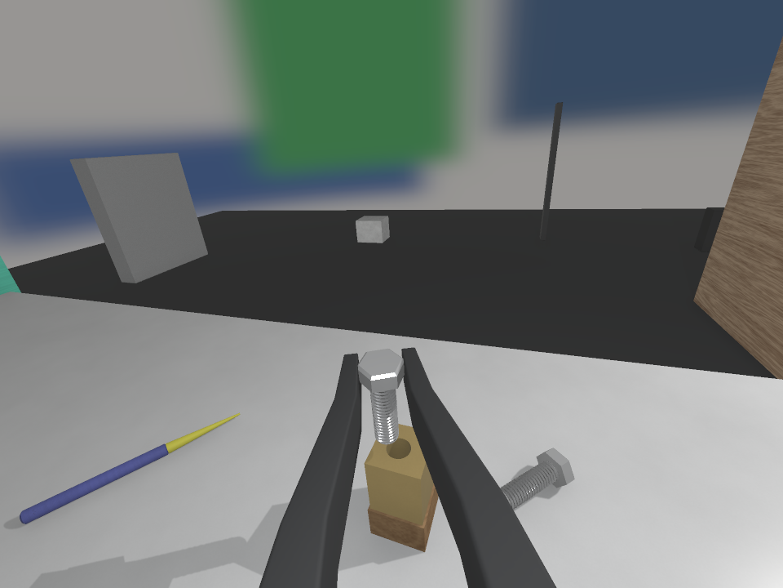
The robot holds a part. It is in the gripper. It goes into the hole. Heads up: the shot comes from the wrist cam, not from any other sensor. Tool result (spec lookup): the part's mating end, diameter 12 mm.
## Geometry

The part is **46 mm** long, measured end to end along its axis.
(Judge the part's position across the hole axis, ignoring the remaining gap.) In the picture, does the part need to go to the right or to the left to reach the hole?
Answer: It needs to go to the right.
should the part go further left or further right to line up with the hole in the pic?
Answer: further right
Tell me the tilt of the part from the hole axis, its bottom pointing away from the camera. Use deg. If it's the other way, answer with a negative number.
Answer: 4
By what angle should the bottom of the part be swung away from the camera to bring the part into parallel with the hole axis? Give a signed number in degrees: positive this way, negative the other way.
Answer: -4
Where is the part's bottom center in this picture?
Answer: [386, 434]
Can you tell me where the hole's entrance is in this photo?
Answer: [398, 448]
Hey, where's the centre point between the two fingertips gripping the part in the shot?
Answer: [381, 367]
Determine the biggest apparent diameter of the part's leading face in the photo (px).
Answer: 23 px
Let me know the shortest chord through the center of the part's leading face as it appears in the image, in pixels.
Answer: 19 px
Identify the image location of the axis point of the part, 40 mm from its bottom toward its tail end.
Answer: [381, 372]
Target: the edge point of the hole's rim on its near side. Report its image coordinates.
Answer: [399, 458]
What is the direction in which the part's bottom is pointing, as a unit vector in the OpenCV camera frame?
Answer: [0.06, 0.88, 0.47]
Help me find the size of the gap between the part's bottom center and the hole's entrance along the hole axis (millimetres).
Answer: 9.6 mm
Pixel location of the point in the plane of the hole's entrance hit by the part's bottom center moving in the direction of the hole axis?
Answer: [388, 448]
